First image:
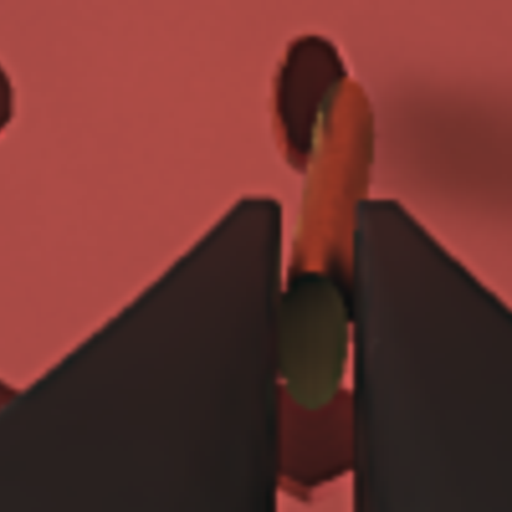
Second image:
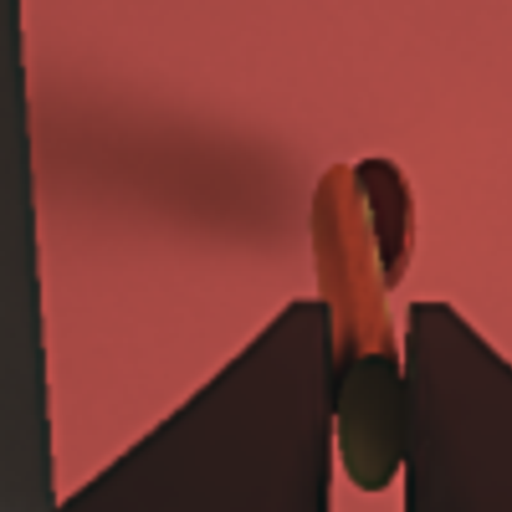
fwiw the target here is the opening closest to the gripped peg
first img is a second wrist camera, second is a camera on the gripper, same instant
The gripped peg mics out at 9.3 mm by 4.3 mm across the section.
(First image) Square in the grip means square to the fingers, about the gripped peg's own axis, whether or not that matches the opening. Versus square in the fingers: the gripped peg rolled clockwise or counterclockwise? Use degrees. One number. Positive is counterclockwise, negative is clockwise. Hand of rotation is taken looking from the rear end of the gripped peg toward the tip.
0.0
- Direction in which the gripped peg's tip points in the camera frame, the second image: [-0.07, -0.46, 0.88]
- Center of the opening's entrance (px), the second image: (372, 226)
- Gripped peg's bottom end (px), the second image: (340, 223)
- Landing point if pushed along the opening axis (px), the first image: (346, 123)
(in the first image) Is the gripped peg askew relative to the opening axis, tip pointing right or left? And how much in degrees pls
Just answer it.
Right, 2.7°
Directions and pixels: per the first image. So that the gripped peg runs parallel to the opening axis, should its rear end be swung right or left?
Right
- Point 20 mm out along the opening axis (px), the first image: (304, 221)
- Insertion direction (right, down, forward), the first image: [0.03, -0.46, 0.88]
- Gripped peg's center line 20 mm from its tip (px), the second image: (359, 343)
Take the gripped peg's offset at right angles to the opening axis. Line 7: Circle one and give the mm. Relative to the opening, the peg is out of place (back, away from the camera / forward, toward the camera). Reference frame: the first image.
Back, away from the camera, 1.3 mm
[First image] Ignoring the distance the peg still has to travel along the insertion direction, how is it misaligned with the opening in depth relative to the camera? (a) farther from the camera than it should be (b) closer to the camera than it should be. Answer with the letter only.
a
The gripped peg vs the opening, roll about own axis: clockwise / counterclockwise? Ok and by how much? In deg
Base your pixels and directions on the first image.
0.0°
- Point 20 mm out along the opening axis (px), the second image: (381, 344)
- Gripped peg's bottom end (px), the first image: (345, 137)
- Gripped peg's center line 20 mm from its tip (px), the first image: (325, 259)
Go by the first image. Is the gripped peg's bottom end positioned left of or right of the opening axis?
Right
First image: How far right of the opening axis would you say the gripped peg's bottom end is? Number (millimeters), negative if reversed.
2.5
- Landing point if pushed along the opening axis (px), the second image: (339, 209)
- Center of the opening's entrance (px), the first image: (313, 105)
